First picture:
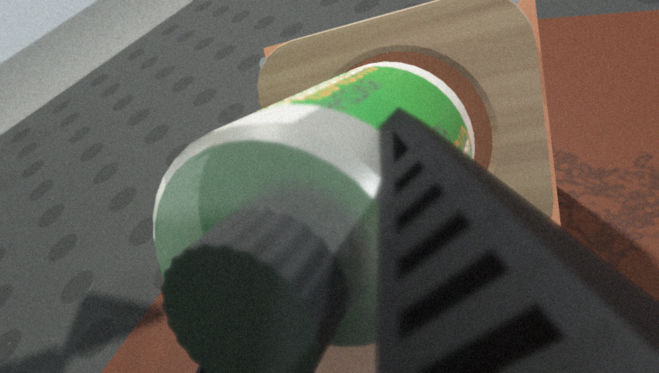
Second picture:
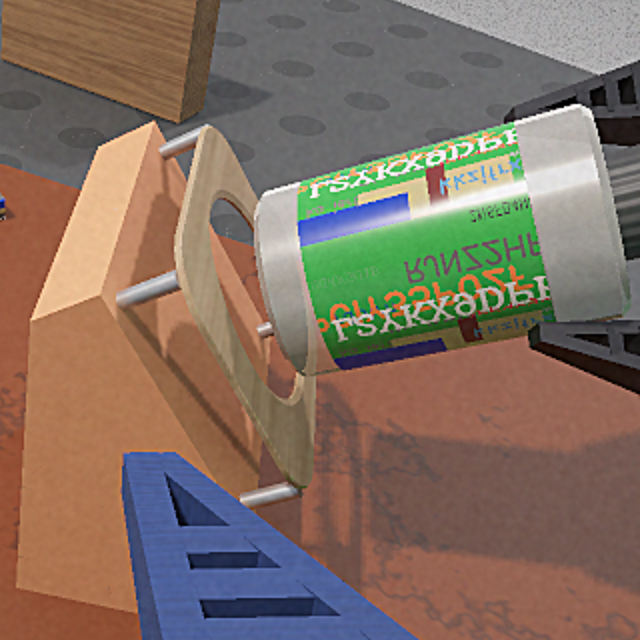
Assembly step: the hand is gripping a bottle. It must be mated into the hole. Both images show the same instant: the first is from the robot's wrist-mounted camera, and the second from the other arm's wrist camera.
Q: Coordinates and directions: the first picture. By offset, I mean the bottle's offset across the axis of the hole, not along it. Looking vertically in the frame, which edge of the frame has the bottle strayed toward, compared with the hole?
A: The top edge
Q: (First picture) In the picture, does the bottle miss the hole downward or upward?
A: It misses upward in the picture.
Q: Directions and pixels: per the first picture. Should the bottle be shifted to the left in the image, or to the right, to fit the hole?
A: It should be shifted to the right.
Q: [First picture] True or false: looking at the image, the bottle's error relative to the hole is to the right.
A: False
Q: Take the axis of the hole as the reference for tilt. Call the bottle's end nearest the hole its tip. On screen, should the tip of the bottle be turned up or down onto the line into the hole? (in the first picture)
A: down
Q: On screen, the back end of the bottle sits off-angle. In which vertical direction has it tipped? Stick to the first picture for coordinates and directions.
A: Down
